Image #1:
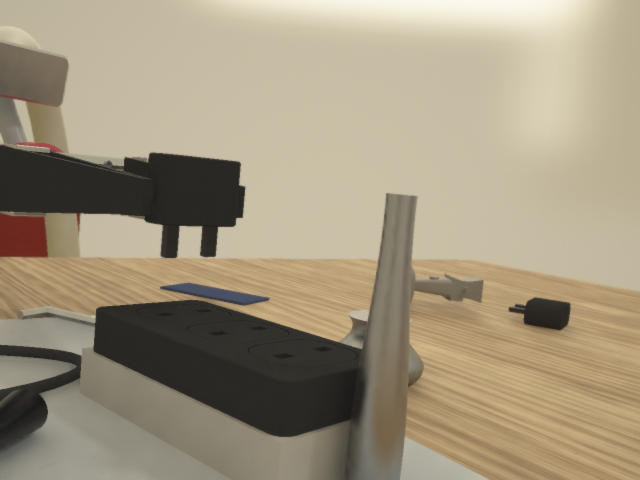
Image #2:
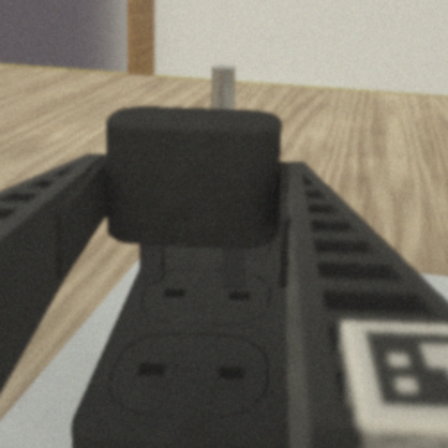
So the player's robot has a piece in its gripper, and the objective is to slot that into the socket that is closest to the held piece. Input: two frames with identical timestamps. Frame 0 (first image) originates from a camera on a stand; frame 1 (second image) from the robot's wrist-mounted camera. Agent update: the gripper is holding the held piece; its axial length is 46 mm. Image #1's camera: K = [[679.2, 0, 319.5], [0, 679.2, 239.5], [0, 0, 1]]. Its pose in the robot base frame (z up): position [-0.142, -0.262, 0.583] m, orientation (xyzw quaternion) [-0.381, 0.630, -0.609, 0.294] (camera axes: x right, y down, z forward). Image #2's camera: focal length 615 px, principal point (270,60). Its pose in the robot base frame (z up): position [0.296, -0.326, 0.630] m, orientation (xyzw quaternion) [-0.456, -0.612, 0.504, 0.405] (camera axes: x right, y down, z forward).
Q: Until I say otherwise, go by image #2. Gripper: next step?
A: It's lined up and straight, so guide it straight in.
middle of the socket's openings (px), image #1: (184,312)
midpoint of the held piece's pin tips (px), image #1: (188,257)
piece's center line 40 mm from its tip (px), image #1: (195,170)
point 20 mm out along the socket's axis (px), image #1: (187,270)
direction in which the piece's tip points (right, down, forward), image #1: [-0.09, 0.99, 0.08]
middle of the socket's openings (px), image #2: (191,370)
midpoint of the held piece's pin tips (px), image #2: (192,283)
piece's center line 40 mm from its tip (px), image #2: (195,140)
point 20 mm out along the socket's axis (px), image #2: (192,304)
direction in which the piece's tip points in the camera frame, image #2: [-0.04, 0.99, 0.16]
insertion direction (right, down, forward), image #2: [-0.04, 0.99, 0.16]
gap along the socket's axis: 26.1 mm
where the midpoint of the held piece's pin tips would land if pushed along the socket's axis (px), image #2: (191,370)
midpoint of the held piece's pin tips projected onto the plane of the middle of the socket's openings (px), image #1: (184,312)
